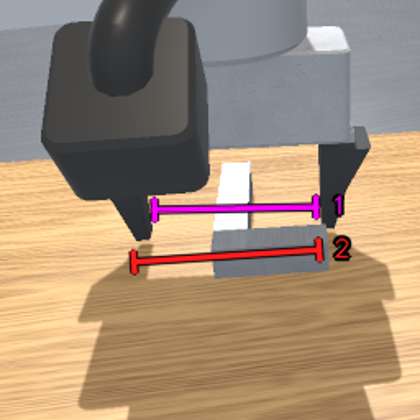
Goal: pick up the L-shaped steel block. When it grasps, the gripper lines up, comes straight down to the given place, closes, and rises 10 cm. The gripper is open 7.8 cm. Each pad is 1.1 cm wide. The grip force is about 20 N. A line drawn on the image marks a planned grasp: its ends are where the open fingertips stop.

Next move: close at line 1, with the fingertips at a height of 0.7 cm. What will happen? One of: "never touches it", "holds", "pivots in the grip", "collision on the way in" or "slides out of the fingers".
holds
